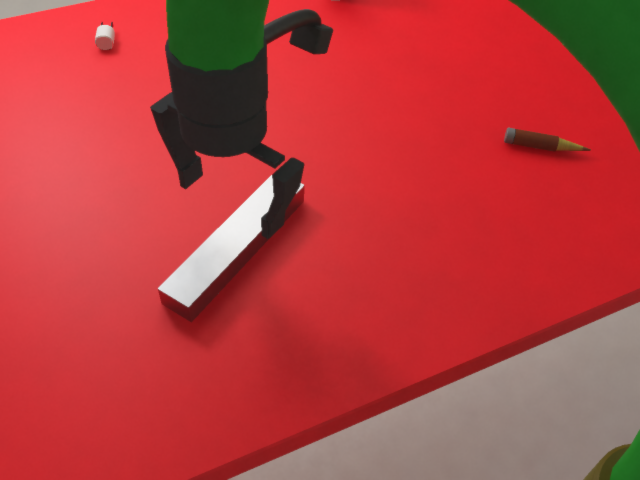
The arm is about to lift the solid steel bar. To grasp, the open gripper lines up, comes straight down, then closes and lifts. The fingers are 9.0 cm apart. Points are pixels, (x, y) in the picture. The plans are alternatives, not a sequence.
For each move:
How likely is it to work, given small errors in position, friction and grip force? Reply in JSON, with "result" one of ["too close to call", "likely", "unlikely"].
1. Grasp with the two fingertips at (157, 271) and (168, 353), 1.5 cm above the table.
{"result": "unlikely"}
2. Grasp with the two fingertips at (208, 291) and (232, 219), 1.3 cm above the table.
{"result": "unlikely"}
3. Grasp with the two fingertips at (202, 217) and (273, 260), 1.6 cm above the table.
{"result": "likely"}
